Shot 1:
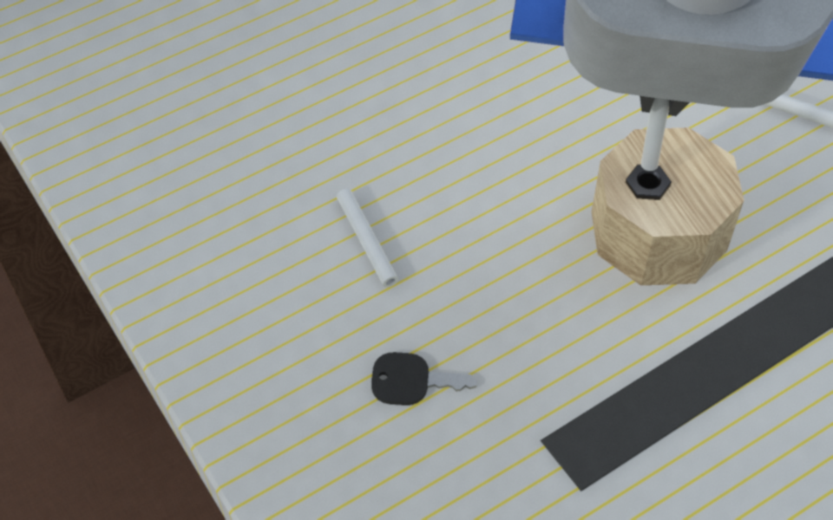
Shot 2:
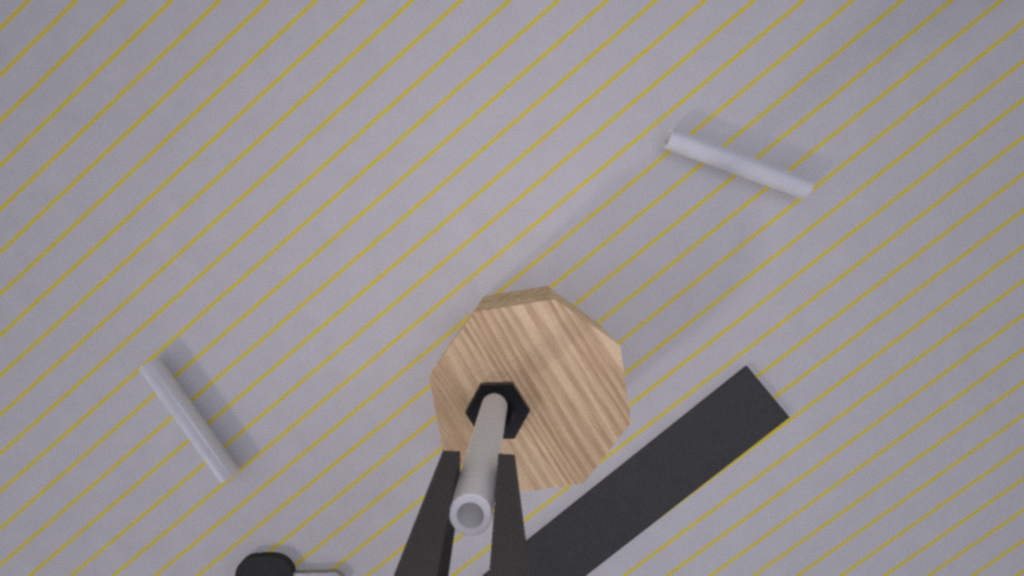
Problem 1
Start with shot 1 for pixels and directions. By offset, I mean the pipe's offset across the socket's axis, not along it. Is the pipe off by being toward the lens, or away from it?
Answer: Away from the lens, 4.2 mm.

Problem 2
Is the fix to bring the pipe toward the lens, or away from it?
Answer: Toward the lens, 4.2 mm.

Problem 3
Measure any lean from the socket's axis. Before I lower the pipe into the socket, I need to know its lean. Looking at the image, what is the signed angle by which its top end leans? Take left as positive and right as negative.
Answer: 1.7°

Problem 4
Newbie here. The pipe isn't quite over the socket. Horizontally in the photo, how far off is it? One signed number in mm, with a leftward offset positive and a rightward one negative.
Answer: +1.3 mm

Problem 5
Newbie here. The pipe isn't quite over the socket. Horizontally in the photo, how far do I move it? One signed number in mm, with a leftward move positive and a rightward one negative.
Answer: -1.3 mm

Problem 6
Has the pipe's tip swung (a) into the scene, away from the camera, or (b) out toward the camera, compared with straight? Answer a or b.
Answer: b

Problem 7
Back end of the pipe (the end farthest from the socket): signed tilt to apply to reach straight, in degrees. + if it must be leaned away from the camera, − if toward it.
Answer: -1.6°

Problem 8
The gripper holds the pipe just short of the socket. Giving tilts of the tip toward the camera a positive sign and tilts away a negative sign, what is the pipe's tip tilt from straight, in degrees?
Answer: +1.6°
